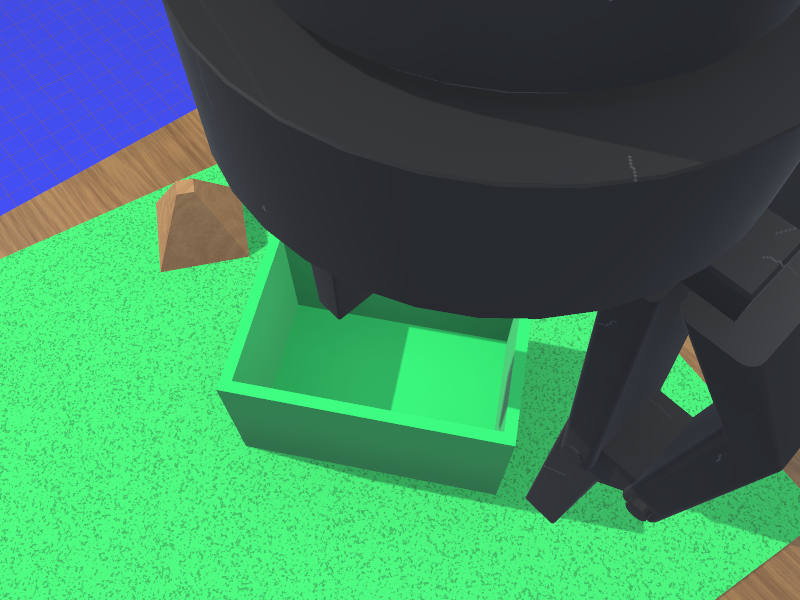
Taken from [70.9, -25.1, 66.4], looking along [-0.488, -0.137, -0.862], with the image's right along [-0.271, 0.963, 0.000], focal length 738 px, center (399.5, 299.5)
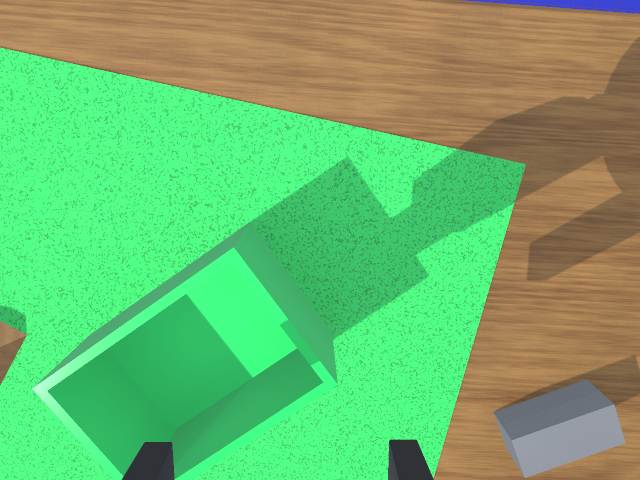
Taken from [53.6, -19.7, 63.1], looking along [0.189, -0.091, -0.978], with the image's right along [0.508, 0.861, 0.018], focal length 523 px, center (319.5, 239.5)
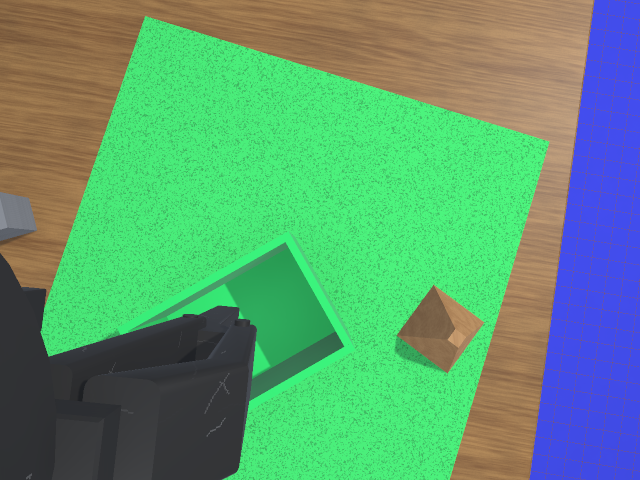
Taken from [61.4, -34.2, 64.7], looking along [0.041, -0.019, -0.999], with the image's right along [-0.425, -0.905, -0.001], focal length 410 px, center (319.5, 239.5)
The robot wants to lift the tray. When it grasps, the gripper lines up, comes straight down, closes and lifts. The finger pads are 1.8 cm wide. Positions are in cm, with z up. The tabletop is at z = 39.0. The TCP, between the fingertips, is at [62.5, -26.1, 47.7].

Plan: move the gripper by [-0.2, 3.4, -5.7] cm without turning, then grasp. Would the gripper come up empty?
No.

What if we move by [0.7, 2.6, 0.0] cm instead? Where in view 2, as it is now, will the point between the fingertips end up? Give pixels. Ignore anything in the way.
[360, 443]

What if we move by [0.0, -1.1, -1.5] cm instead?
[258, 451]
